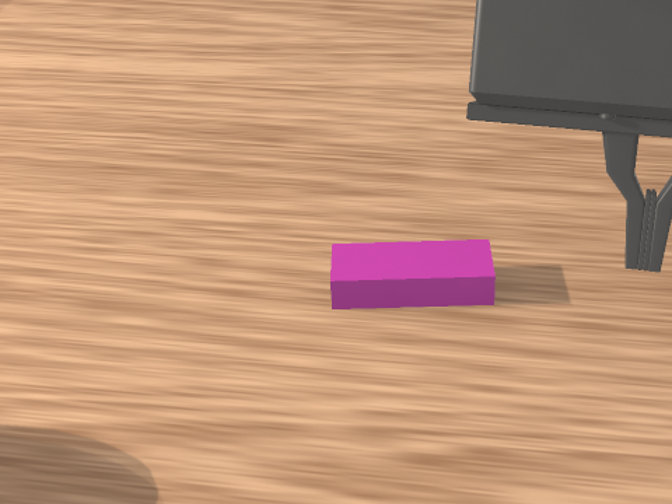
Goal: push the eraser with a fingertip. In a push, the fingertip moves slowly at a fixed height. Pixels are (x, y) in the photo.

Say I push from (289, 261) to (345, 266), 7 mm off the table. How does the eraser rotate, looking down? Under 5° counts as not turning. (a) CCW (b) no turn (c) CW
b

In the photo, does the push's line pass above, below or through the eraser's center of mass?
Through it

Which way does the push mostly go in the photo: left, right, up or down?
right
